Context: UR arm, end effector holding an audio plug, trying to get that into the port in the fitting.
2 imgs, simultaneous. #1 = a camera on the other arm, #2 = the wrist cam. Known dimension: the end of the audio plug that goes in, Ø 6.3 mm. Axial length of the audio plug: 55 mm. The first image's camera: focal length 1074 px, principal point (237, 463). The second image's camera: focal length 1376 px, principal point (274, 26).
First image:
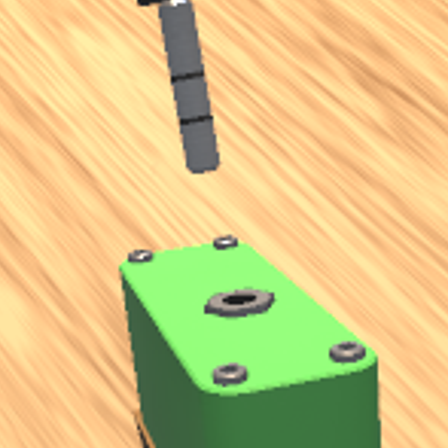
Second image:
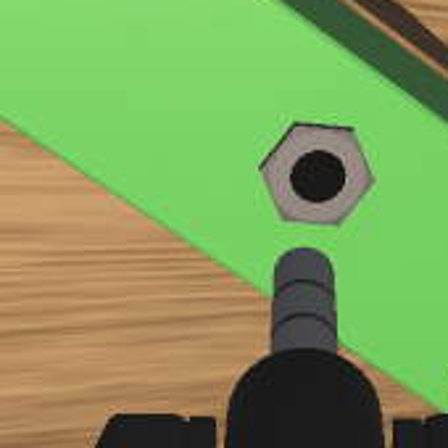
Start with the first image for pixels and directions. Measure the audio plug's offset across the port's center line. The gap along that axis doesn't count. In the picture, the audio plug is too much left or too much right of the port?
Too much left
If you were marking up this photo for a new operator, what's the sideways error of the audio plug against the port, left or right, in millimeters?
Left, 4.1 mm
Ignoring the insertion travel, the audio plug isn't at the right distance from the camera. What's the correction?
Bring it closer to the camera.
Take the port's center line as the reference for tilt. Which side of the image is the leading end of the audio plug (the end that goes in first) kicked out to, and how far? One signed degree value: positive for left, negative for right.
-4°
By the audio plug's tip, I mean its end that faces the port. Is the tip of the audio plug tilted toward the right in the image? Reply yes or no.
yes
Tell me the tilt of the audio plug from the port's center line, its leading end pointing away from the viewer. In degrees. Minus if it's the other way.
-6
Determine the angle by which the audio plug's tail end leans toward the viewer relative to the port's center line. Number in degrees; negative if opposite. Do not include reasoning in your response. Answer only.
-6
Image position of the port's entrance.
(239, 299)
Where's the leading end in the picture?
(204, 171)
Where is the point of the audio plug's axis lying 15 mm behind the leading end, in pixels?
(189, 87)
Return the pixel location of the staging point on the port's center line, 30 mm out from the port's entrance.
(223, 141)
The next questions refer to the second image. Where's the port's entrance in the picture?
(317, 176)
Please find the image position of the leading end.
(303, 271)
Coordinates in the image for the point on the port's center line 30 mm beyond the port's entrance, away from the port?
(355, 286)
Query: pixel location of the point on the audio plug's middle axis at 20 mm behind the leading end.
(304, 361)
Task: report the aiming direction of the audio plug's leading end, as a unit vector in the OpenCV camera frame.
[0.02, -0.24, 0.97]
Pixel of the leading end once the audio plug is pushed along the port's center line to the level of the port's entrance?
(280, 184)
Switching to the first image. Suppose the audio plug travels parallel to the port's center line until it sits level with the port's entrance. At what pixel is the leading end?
(218, 297)
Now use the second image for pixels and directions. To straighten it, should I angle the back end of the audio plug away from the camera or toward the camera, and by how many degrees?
Away from the camera, 4 degrees
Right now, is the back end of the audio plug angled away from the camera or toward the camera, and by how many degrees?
Toward the camera, 4 degrees
